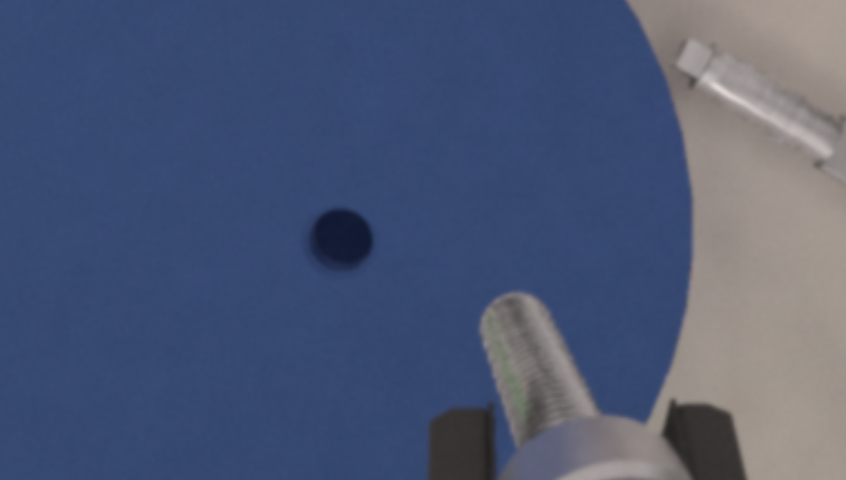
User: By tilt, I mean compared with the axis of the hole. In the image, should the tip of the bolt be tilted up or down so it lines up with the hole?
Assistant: down

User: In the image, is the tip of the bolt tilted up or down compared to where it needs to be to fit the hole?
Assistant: up

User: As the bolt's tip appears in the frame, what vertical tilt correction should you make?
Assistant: Tip tilted down

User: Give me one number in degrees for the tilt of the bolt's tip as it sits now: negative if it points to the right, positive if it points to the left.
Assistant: +5.5°

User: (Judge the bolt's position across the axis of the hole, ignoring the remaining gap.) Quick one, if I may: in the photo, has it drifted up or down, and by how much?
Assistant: Down, 7.1 mm

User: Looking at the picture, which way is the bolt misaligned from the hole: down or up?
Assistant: Down

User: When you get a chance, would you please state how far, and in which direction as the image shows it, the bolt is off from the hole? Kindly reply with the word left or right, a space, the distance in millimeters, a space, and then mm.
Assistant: right 27.0 mm
